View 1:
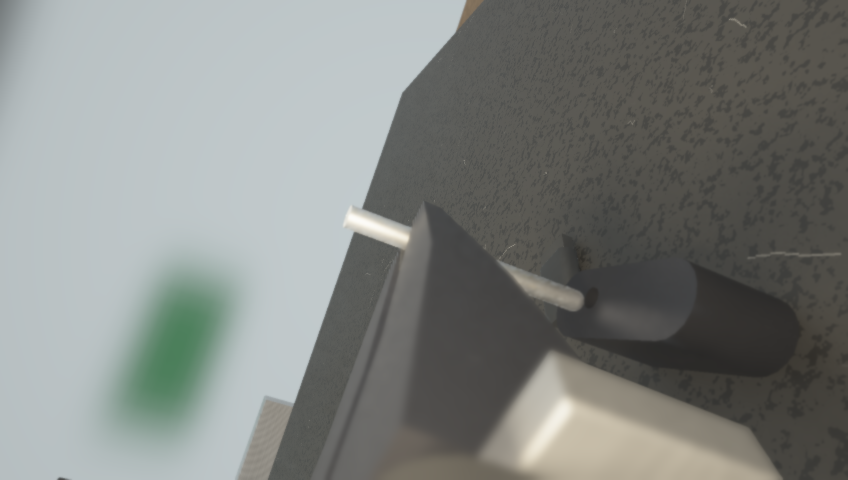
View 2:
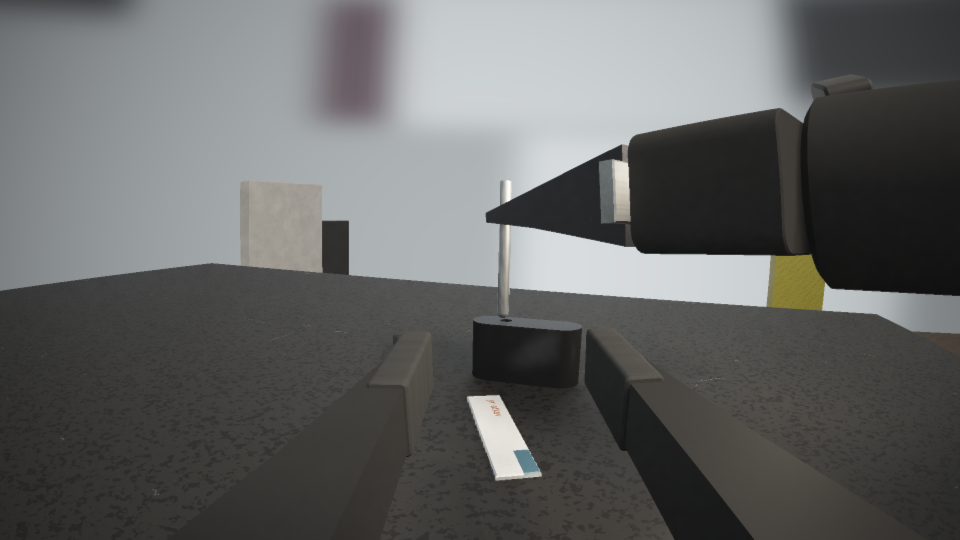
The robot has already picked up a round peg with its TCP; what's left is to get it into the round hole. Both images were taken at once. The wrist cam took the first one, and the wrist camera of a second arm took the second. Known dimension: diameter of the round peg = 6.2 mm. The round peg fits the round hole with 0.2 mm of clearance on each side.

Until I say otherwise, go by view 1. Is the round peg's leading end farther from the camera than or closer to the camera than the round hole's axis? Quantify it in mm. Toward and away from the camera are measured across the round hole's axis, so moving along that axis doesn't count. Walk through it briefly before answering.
View 1: leading end at (581, 303), round hole at (591, 297)
View 2: leading end at (502, 317), round hole at (506, 320)
Let g be the gap along the axis, d the offset away from view 1's camera, and s the offset downward in view 1
s ≈ 2.6 mm
In view 1 it looks 1.9 mm out along the axis: 0.85 g + 0.52 d = 1.9
In view 2 it looks -1.8 mm across the axis (right is positive): -0.88 d - 0.47 s = -1.8
Solving: g = 1.8 mm, d = 0.7 mm
So: Farther, 0.7 mm
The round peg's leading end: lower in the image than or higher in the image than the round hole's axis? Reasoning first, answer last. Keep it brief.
Leading end at (581, 303), round hole at (591, 297)
Gap along the axis ≈ 1.8 mm
Pushed straight in, it lands at (587, 305)
Its miss has a component of 8.7 px down in the image
Scale that way ≈ 3.39 px/mm
Offset = 8.7 / 3.39 = 2.6 mm
So: Lower
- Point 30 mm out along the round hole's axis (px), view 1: (502, 264)
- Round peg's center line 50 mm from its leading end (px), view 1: (428, 246)
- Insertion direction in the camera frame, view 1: [0.90, 0.34, 0.26]
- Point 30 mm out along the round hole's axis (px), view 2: (507, 265)
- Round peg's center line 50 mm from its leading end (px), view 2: (505, 225)
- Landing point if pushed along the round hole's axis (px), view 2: (502, 321)
